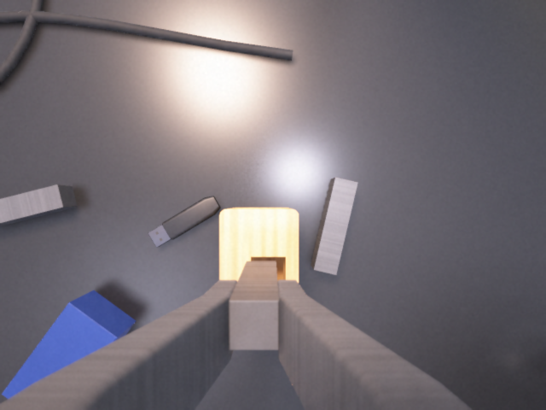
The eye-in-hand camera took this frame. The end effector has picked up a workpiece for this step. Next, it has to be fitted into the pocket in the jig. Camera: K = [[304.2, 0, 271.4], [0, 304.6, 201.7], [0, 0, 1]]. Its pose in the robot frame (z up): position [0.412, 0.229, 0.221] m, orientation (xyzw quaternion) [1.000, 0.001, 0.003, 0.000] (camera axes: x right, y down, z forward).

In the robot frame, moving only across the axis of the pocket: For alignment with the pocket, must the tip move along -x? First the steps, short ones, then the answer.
Move right ≈ 3.7 mm, along [1.00, 0.00, 0.00]
Move down in the image ≈ 0.3 mm, along [0.00, -1.00, 0.00]
x: 3.7 × 1.0 + 0.3 × 0.0 = 3.7 mm
Answer: no

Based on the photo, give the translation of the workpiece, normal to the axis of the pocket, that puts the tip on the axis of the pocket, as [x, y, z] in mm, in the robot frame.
[3.7, -0.3, 0.0]

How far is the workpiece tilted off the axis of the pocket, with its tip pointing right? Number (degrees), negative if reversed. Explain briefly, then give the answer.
Tip at (261,275)
50 mm back along its center line: (256,309)
If it were straight, that would be at (257,309)
The difference has a component of 0.8 px left
At about 2.78 px/mm, that's 0.8 / 2.78 = 0.3 mm
Its rear end leans asin(0.3 / 50) = 0° that way
Answer: 0

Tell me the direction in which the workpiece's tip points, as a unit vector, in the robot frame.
[0.01, 0.00, -1.00]

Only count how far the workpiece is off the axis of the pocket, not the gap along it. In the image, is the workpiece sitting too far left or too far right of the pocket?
Left

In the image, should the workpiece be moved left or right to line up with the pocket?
Right
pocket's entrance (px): (268,274)
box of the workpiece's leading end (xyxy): [246, 260, 276, 290]
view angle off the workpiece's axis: 14°
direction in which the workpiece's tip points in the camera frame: [0.00, 0.00, 1.00]
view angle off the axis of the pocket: 13°

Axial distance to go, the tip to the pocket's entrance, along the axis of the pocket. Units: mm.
Can't tell exactly when looking along the axis: roughly 0 to 14 mm. A side view would settle it.
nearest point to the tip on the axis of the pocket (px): (268,276)
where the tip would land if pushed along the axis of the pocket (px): (261,273)
